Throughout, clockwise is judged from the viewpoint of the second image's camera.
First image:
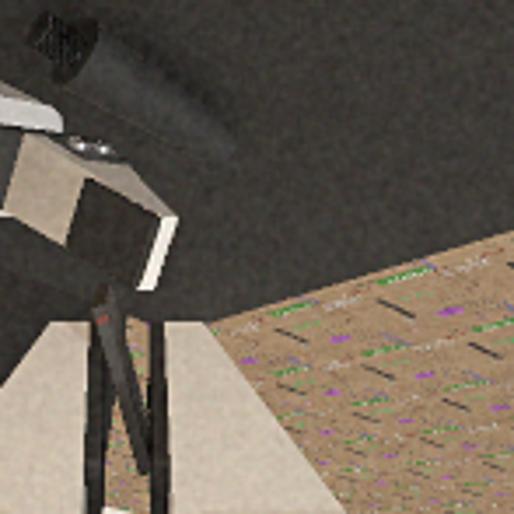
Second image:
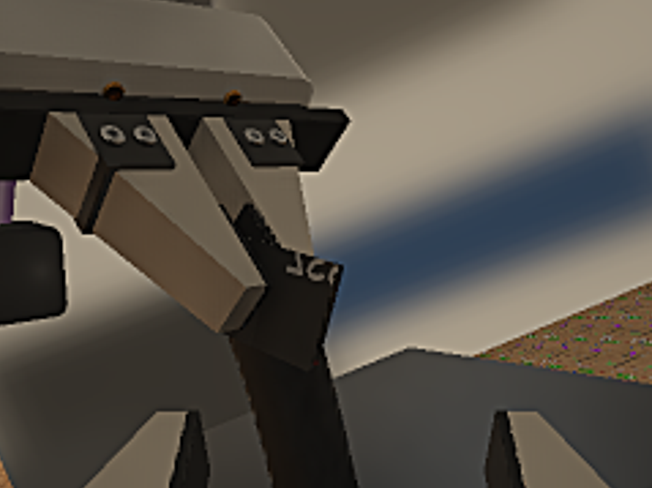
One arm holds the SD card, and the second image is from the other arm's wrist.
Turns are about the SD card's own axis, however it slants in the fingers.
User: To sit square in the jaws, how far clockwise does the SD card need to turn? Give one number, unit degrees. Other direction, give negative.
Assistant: -16
